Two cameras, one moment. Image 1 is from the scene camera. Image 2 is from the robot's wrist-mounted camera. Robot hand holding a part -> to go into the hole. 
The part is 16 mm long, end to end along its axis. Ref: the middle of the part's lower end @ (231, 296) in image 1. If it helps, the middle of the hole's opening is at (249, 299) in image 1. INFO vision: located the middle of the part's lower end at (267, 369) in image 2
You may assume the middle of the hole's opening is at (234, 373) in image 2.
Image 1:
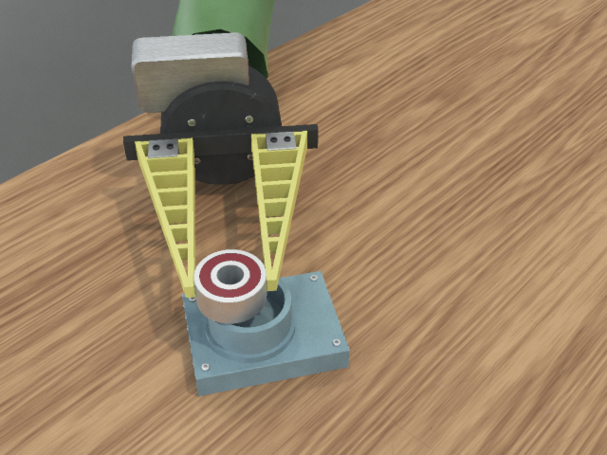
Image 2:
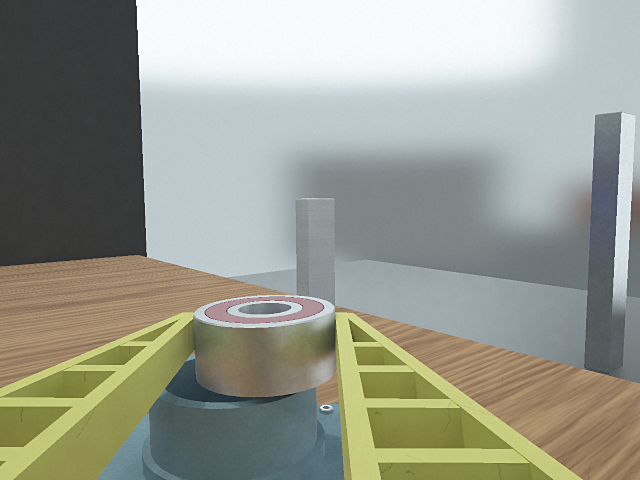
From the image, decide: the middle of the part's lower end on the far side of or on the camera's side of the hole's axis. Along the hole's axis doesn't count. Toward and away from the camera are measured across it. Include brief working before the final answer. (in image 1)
Image 1: leading end at (231, 296), hole at (249, 299)
Image 2: leading end at (267, 369), hole at (234, 373)
Let g be the gap along the axis, d the offset away from image 1's camera, and s the offset to the right in image 1
s ≈ -8.6 mm
In image 1 it looks 2.2 mm out along the axis: 0.67 g + 0.74 d + 0.01 s = 2.2
In image 2 it looks 0.4 mm out along the axis: 0.94 g - 0.34 d + 0.06 s = 0.4
Solving: g = 1.6 mm, d = 1.7 mm
=> far side
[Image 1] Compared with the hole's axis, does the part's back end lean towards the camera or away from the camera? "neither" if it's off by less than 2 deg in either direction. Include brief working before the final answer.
If it were straight, the part would be seen about 42° from end-on
It's seen about 42° from end-on
Its back end leans 42 - 42 = 0°
=> neither
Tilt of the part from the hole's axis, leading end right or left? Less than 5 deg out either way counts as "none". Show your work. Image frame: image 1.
Leading end at (231, 296)
10 mm back along its center line: (230, 282)
If it were straight, that would be at (230, 282)
The difference has a component of 0.3 px right
At about 2.06 px/mm, that's 0.3 / 2.06 = 0.1 mm
Its back end leans asin(0.1 / 10) = 1° that way, so its leading end points left
=> none
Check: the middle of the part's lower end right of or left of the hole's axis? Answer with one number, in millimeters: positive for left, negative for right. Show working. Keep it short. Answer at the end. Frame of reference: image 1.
Leading end at (231, 296), hole at (249, 299)
Gap along the axis ≈ 1.6 mm
Pushed straight in, it lands at (231, 298)
Its miss has a component of 17.3 px left
Scale that way ≈ 2.01 px/mm
Offset = 17.3 / 2.01 = 8.6 mm
=> 8.6
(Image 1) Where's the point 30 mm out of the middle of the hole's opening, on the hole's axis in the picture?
(246, 257)
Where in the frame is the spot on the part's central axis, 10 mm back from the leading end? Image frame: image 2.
(265, 330)
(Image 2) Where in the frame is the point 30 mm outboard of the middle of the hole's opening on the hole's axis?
(231, 257)
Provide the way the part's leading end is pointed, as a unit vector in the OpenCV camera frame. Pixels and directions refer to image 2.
[0.02, 1.00, 0.09]
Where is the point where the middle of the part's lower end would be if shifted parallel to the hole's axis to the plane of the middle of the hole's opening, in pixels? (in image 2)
(267, 375)
